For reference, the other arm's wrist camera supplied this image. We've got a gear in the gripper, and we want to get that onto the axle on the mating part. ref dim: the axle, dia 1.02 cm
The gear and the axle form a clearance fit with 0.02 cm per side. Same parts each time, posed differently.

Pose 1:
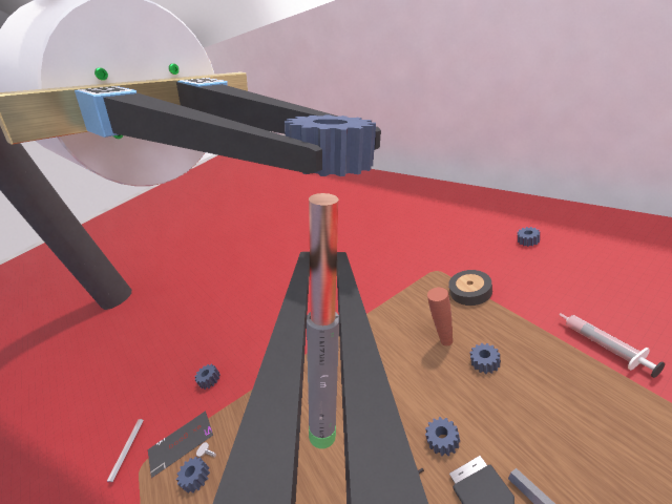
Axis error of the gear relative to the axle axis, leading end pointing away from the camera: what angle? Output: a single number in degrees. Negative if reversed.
-3
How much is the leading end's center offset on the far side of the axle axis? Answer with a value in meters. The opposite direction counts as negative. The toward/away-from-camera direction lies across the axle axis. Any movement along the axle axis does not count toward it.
-0.0003
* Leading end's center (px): (329, 164)
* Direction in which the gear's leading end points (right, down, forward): [-0.02, 0.89, 0.46]

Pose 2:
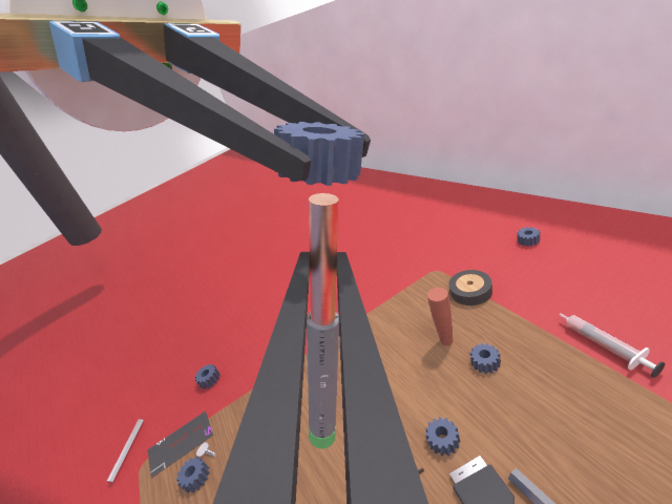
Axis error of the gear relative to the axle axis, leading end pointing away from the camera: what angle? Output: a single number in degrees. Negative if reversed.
-3
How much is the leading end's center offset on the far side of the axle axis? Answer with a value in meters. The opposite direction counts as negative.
0.0001
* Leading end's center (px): (317, 171)
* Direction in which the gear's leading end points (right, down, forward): [-0.07, 0.88, 0.47]
